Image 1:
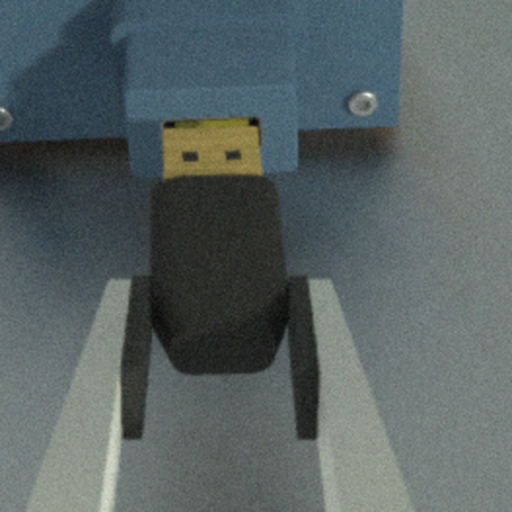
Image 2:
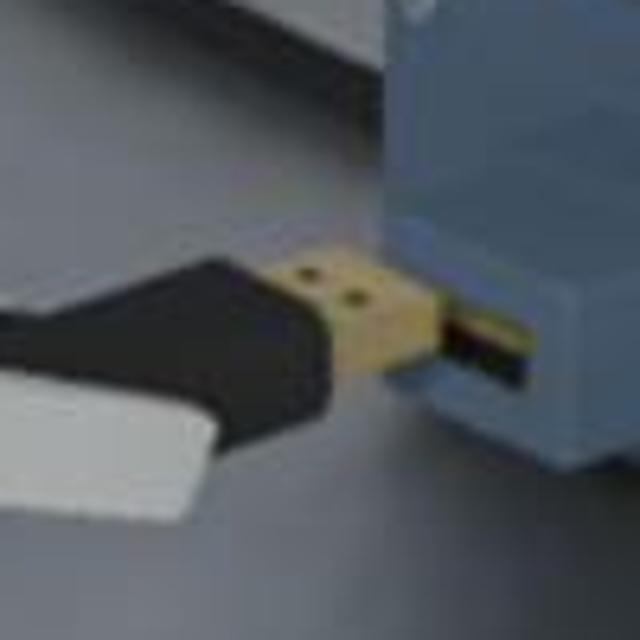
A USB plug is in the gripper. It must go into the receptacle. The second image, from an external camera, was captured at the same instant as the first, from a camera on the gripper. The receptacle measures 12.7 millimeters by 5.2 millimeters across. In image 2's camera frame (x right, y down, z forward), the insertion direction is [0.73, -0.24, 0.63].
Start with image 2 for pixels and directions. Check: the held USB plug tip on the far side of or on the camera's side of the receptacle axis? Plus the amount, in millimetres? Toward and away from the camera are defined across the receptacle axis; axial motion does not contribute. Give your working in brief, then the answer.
Image 2: tip at [388, 294], receptacle at [472, 339]
Image 1: tip at [210, 140], receptacle at [212, 133]
Let g be the gap along the axis, d the offset away from image 2's camera, and s the offset downward in image 2
s ≈ -5.3 mm
In image 2 it looks 4.9 mm out along the axis: 0.8 g + 0.6 d = 4.9
In image 1 it looks -0.3 mm across the axis (right is positive): -0.85 d + 0.53 s = -0.3
Solving: g = 8.3 mm, d = -3.0 mm
=> 3.0 mm to the camera's side

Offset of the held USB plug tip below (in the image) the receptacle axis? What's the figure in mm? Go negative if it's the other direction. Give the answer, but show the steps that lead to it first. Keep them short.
Tip at [388, 294], receptacle at [472, 339]
Gap along the axis ≈ 8.3 mm
Pushed straight in, it lands at [471, 266]
Its miss has a component of 69.3 px up in the image
Scale that way ≈ 13.12 px/mm
Offset = 69.3 / 13.12 = 5.3 mm
=> -5.3

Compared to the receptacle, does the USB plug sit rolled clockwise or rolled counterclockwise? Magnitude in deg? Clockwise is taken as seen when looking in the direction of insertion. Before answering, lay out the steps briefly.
Across its tip, its midline runs from [387, 321] to [389, 267]
Matched to the receptacle, that would run from [388, 322] to [388, 267]
So it's rolled about 2° clockwise
=> 2° clockwise

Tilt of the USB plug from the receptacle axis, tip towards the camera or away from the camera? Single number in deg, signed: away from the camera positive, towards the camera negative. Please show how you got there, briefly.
If it were straight, the USB plug would be seen about 54° from end-on
It's seen about 52° from end-on
Its tail end leans 54 - 52 = 2° towards the camera, so its tip points away from the camera
=> 2
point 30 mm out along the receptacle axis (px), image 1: [214, 296]
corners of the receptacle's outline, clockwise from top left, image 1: [162, 120], [259, 116], [260, 147], [165, 150]
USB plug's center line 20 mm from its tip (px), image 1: [216, 249]
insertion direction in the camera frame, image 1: [-0.01, -0.70, 0.71]
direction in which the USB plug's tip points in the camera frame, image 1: [-0.04, -0.70, 0.72]
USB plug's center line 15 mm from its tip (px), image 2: [238, 347]
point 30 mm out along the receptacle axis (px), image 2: [165, 446]
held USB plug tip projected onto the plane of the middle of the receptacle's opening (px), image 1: [209, 98]
